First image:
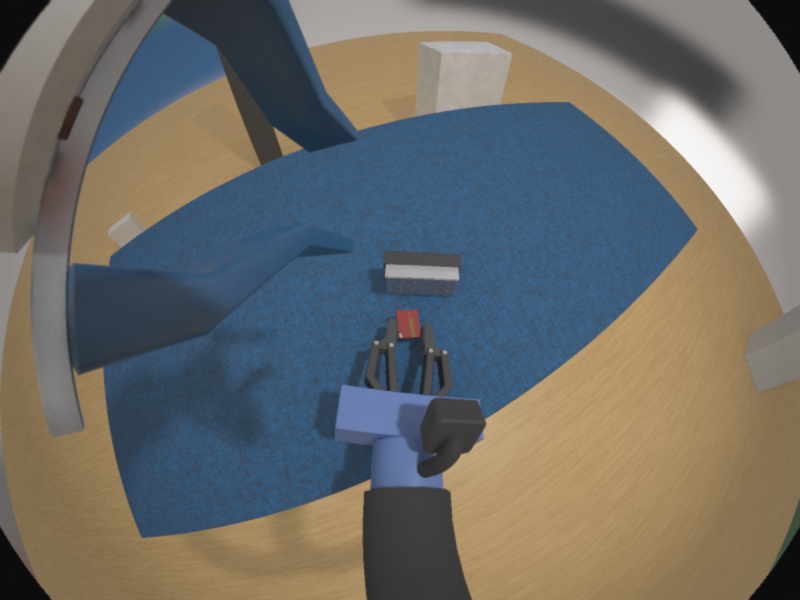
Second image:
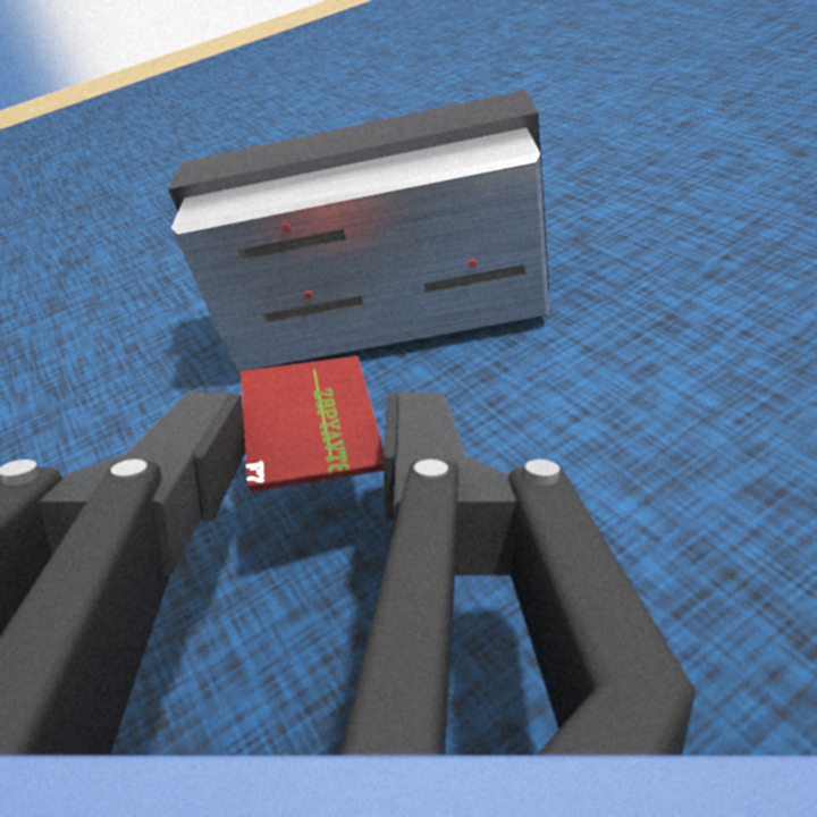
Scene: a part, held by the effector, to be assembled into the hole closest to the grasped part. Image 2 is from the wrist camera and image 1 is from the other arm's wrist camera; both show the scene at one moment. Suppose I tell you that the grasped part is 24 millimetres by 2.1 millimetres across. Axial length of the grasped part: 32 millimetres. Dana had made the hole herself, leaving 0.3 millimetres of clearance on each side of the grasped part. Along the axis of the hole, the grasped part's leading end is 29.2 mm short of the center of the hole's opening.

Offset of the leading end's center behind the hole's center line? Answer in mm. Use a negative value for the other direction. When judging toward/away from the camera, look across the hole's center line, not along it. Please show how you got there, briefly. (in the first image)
The first image: leading end at (406, 310), hole at (407, 289)
The second image: leading end at (300, 367), hole at (313, 309)
Let g be the gap along the axis, d the offset away from the first image's camera, and s the offset to the right in the first image
s ≈ 0.3 mm
In the first image it looks 23.8 mm out along the axis: 0.89 g + 0.45 d = 23.8
In the second image it looks 12.0 mm out along the axis: 0.54 g + 0.78 d - 0.3 s = 12.0
Solving: g = 29.1 mm, d = -4.6 mm
Answer: -4.6

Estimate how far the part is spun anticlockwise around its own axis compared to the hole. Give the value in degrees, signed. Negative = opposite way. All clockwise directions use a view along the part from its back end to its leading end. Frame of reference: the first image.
-11

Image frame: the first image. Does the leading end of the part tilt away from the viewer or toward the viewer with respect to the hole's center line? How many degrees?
Toward, 2°

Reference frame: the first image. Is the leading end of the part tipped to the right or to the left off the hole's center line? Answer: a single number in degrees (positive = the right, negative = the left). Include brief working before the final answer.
Leading end at (406, 310)
30 mm back along its center line: (410, 335)
If it were straight, that would be at (405, 335)
The difference has a component of 4.4 px to the right
At about 0.92 px/mm, that's 4.4 / 0.92 = 4.8 mm
Its back end leans asin(4.8 / 30) = 9° that way, so its leading end points to the left
Answer: -9
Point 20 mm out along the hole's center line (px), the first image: (406, 304)
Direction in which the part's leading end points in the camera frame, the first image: [-0.12, -0.92, 0.38]
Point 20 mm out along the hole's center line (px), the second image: (308, 359)
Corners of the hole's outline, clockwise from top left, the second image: (262, 314), (361, 295), (363, 305), (265, 323)
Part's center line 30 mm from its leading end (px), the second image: (317, 469)
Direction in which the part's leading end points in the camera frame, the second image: [-0.22, -0.64, 0.74]
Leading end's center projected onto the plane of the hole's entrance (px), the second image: (308, 292)
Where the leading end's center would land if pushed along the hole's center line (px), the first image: (407, 287)

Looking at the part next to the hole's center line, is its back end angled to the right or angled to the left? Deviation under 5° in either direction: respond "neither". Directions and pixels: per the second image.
Right

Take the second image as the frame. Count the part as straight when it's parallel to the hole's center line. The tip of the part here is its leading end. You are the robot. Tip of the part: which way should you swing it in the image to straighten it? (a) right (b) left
a
